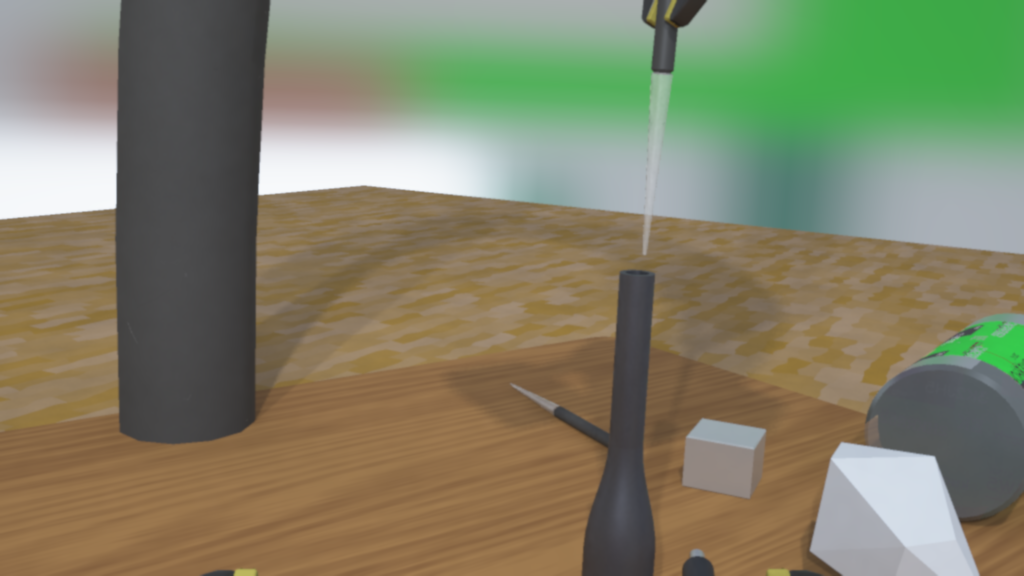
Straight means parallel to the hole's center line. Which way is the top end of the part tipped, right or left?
It's tipped right.

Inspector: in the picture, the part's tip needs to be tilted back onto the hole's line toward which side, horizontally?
Right

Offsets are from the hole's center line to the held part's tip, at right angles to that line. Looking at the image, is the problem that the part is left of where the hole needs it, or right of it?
It's right of it.

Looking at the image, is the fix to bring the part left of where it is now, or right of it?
The fix is to bring it left.

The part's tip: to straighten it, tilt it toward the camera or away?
Away, by 3°.
